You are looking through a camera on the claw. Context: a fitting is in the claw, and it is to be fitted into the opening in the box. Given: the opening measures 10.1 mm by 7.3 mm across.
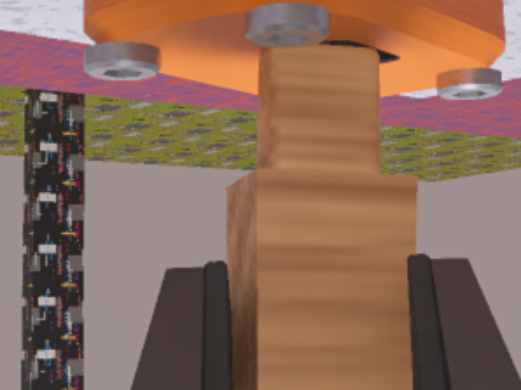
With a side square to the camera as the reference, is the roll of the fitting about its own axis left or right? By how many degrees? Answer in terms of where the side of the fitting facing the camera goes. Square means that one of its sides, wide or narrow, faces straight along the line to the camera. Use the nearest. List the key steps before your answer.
Across its tip, its midline runs from (266, 50) to (368, 57)
Square to the camera, that would run from (265, 53) to (371, 54)
So it's rolled about 16° right
Answer: Right, 16 degrees
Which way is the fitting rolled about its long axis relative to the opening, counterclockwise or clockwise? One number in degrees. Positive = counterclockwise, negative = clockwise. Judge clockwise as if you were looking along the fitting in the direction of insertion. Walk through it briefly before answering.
Across its tip, its midline runs from (266, 50) to (368, 57)
Matched to the opening, that would run from (287, 42) to (347, 64)
So it's rolled about 40° counterclockwise
Answer: 40
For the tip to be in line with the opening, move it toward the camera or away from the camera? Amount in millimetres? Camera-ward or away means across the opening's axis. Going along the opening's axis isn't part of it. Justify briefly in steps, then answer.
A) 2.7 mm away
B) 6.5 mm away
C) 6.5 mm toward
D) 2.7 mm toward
Tip at (318, 53), opening at (340, 56)
Gap along the axis ≈ 0.4 mm
Pushed straight in, it lands at (318, 49)
Its miss has a component of 7.1 px toward the camera
Scale that way ≈ 2.63 px/mm
Offset = 7.1 / 2.63 = 2.7 mm
Answer: A
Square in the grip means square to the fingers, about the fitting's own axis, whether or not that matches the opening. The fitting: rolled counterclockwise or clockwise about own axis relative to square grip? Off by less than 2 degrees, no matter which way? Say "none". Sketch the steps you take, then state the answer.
Across its tip, its midline runs from (266, 50) to (368, 57)
Square in the fingers, that would run from (265, 53) to (371, 54)
So it's rolled about 13° clockwise
Answer: Clockwise
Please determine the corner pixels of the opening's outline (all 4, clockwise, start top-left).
(272, 53), (343, 38), (404, 58), (337, 71)
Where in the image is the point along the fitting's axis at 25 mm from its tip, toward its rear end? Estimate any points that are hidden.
(316, 352)
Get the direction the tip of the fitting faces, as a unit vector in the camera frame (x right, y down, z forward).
[0.01, -0.98, 0.21]
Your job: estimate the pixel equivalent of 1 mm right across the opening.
11.3
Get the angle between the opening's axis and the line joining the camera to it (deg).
77 degrees
